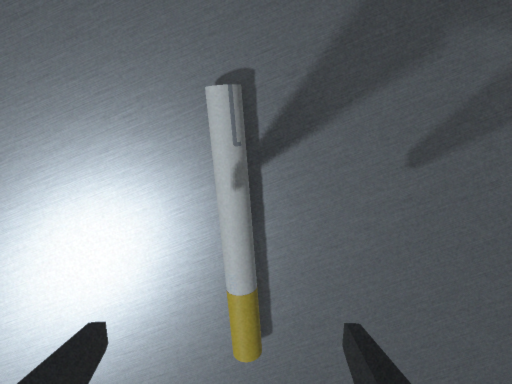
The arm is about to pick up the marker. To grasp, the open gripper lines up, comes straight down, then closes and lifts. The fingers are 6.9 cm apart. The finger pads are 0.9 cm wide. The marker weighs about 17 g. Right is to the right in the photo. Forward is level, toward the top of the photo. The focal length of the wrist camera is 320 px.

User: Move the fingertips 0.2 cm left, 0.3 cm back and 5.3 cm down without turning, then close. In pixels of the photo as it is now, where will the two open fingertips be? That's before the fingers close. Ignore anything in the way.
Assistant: [155, 258] and [307, 259]

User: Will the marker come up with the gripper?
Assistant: No.

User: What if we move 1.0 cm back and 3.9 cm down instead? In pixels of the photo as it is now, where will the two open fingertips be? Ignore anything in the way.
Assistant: [150, 290] and [316, 291]

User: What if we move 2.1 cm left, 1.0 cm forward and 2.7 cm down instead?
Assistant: [79, 258] and [268, 259]
